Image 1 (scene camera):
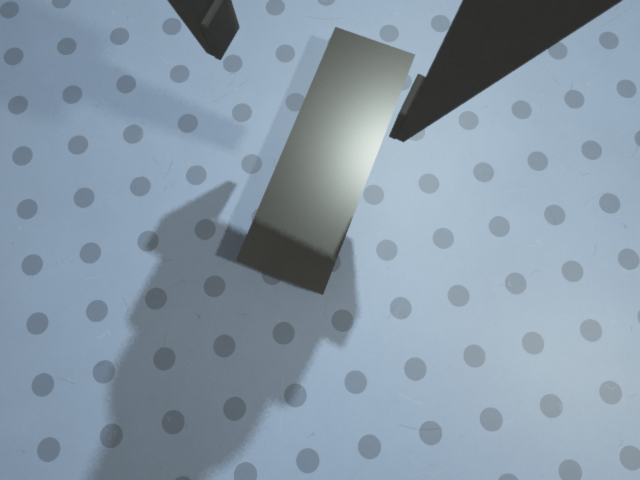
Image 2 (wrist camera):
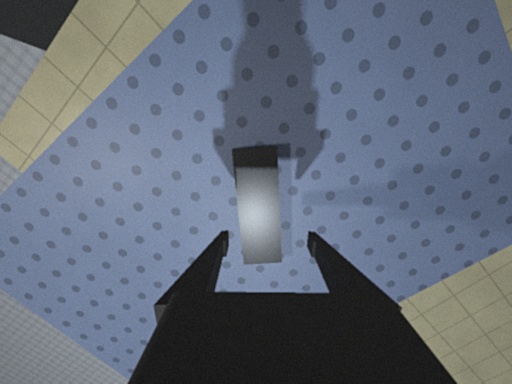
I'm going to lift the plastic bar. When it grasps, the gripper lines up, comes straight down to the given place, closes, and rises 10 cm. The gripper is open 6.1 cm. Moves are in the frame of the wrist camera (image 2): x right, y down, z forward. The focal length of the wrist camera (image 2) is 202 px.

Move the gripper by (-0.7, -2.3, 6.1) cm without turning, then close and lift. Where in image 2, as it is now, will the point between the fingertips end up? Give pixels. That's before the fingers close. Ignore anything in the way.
(258, 203)

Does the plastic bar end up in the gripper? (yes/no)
yes
